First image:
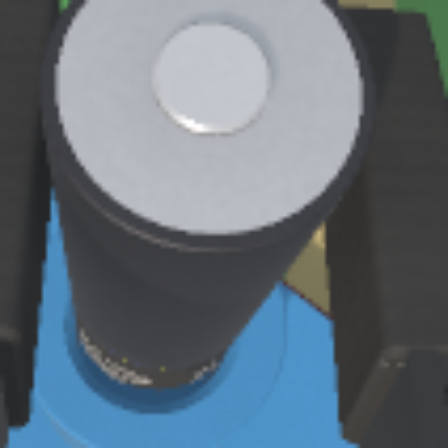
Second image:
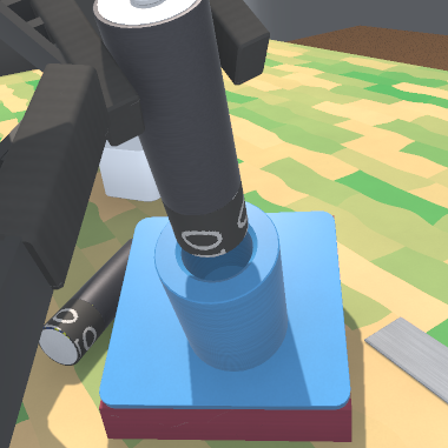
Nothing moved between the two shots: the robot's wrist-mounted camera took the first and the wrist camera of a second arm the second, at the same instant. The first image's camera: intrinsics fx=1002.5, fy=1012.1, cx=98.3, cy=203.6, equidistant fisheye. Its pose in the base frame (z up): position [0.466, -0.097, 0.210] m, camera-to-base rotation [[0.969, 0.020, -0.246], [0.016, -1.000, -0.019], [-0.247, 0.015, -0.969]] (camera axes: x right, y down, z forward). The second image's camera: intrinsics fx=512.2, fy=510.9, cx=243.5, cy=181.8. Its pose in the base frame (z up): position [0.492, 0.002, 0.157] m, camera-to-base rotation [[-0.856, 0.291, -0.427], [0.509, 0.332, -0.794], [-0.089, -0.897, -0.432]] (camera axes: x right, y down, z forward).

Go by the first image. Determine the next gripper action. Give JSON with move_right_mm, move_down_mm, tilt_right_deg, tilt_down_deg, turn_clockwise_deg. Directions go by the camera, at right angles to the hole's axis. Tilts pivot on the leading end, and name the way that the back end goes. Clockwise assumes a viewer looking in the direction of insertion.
{"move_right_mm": 0.1, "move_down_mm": 0.3, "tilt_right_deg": 0, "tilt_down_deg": 0, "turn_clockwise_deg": 0}
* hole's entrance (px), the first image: (153, 324)
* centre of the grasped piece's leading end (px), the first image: (156, 307)
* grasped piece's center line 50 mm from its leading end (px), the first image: (186, 185)
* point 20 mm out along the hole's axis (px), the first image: (162, 293)
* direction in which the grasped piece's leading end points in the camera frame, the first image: [0.01, 0.29, 0.96]
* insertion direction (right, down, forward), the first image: [0.00, 0.30, 0.95]
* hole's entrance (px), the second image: (216, 246)
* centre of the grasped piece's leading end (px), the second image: (211, 226)
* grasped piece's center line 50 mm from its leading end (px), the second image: (173, 84)
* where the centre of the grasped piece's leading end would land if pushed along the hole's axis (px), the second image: (217, 246)
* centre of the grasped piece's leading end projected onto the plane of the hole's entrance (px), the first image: (152, 322)
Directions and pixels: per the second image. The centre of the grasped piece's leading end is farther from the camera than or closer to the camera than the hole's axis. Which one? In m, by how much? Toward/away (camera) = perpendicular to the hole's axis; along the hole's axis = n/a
closer, 0.0002 m
